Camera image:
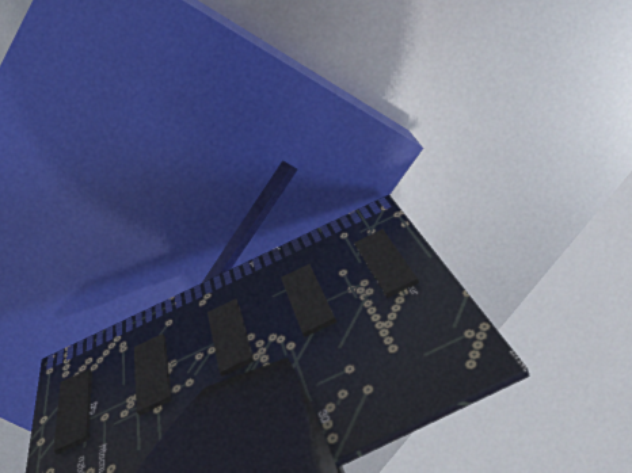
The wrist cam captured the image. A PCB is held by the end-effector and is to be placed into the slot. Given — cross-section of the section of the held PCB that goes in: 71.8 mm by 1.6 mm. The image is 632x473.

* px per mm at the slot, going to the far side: 4.3
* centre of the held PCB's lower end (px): (217, 278)
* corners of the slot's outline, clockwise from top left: (282, 160), (298, 169), (114, 442), (100, 436)
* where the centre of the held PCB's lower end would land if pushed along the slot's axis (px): (218, 263)
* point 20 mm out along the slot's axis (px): (181, 375)
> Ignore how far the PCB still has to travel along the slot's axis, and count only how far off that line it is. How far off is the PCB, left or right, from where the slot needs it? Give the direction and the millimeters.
3.9 mm right
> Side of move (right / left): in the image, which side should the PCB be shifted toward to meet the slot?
Left
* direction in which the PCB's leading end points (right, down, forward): [-0.20, -0.41, 0.89]
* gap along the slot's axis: 6.0 mm
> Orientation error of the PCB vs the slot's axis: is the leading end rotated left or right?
left
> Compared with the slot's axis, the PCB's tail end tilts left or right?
right
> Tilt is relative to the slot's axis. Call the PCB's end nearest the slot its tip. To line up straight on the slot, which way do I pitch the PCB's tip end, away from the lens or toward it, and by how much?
Away from the lens, 5°
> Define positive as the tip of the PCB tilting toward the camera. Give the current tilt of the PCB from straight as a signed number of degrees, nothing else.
5
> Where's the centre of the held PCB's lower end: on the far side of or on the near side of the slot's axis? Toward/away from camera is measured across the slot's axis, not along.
near side
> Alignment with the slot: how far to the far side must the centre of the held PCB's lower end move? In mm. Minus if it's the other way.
+11.5
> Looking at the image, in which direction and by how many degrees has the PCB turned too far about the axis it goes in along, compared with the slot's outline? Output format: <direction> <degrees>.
clockwise 35
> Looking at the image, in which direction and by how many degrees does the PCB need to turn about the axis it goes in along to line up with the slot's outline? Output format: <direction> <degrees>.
counterclockwise 35
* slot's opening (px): (192, 312)
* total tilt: 13°
